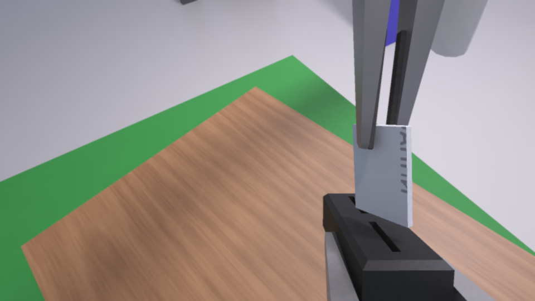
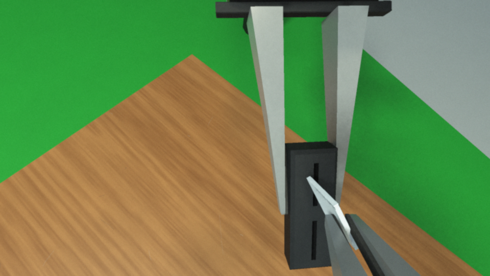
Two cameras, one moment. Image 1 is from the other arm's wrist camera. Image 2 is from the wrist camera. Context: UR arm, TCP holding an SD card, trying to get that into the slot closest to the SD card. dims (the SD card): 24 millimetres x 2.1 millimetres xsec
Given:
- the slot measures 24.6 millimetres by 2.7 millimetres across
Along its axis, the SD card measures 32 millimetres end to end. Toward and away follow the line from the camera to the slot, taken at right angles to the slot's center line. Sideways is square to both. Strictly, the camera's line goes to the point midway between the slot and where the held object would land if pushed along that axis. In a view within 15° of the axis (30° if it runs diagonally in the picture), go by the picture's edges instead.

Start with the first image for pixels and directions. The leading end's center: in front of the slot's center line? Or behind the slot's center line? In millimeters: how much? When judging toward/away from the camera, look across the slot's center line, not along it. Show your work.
The first image: leading end at (381, 216), slot at (382, 234)
The second image: leading end at (317, 195), slot at (315, 185)
Let g be the gap along the axis, d the offset away from the first image's camera, and s the offset to the right in the first image
s ≈ -0.7 mm
In the first image it looks 6.1 mm out along the axis: 0.93 g + 0.38 d = 6.1
In the second image it looks -2.7 mm across the axis (right is positive): -0.84 d - 0.54 s = -2.7
Solving: g = 5.1 mm, d = 3.7 mm
Answer: behind, 3.7 mm
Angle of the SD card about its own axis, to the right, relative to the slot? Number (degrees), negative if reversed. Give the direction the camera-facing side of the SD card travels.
27
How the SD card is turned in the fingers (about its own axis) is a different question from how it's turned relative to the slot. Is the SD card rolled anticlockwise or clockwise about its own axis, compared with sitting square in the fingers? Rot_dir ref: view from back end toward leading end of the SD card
anticlockwise
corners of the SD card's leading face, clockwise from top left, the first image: (355, 208), (359, 206), (412, 226), (407, 228)
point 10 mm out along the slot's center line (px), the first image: (383, 206)
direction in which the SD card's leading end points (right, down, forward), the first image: [0.07, 0.99, 0.13]
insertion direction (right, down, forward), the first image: [0.01, 0.99, 0.13]
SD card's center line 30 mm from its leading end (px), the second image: (344, 225)
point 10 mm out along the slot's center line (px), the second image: (322, 192)
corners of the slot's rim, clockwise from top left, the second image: (313, 163), (318, 163), (317, 205), (312, 206)
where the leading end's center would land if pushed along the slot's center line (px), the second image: (314, 191)
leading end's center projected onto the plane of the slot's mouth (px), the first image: (380, 230)
